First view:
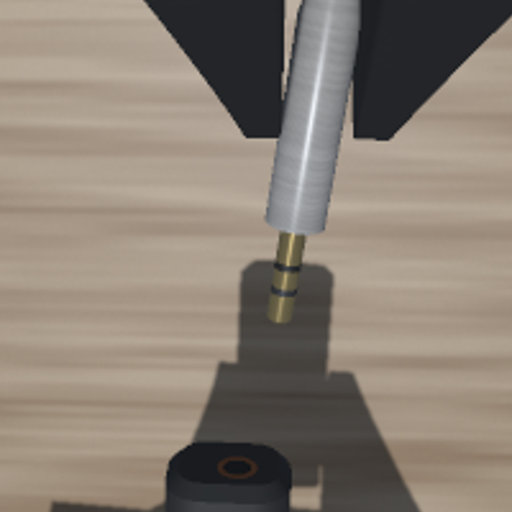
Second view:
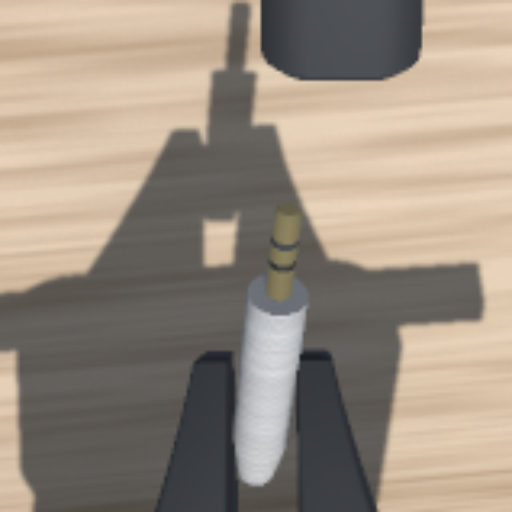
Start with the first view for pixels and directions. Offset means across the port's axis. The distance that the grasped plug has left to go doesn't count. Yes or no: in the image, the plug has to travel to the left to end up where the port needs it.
Yes

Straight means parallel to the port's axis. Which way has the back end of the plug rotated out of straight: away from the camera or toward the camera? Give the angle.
Toward the camera, 2°

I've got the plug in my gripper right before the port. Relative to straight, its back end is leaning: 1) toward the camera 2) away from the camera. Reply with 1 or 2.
1

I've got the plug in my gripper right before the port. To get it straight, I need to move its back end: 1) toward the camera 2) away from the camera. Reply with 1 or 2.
2

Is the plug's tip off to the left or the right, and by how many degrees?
The left, 6°
